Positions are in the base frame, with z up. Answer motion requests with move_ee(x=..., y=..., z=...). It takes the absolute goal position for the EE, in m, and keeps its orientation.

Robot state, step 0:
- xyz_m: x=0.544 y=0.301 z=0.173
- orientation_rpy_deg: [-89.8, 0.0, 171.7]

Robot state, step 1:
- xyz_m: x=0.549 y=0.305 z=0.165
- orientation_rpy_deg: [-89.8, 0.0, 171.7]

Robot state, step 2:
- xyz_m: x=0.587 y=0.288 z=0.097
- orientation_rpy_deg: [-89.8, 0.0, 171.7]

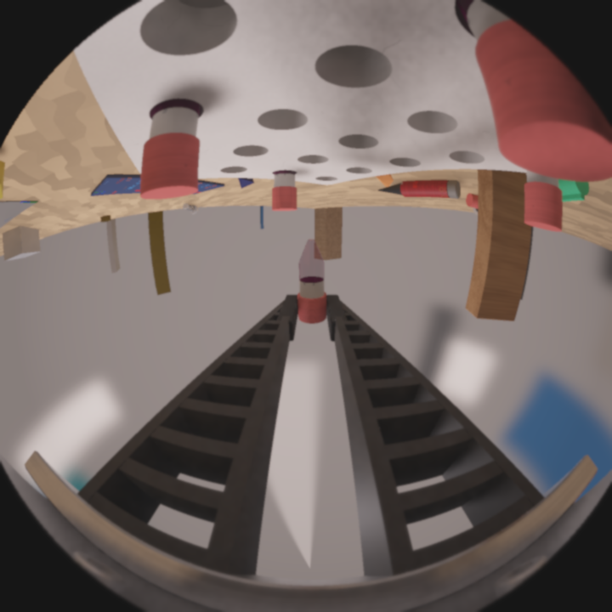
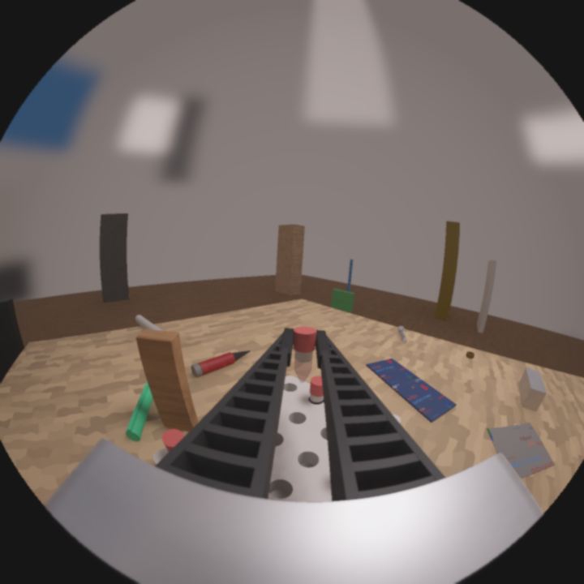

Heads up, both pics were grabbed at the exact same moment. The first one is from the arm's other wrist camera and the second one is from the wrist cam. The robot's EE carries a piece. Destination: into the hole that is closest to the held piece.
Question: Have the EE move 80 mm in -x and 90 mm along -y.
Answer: move_ee(x=0.507, y=0.198, z=0.097)

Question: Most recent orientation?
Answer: [-89.8, 0.0, 171.7]
